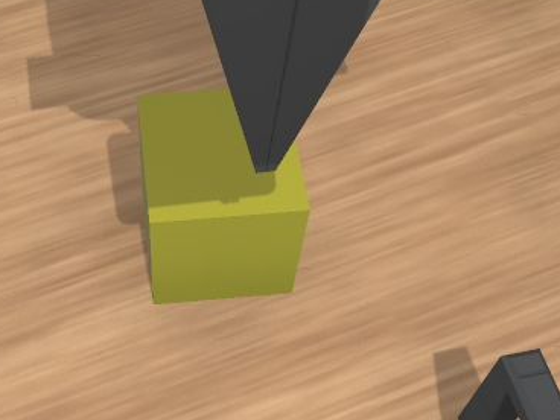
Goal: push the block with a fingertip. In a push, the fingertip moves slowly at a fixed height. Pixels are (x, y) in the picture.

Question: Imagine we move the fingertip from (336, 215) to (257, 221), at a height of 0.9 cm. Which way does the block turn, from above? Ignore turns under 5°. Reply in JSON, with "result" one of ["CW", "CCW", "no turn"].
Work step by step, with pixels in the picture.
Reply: In the picture, it goes mostly left.
The center of mass is at (216, 197). Projected to the push's height, it's at (215, 225).
The push's line passes through the center of mass.
Pushing left, through the center of mass, slides it with almost no turn.
Answer: {"result": "no turn"}
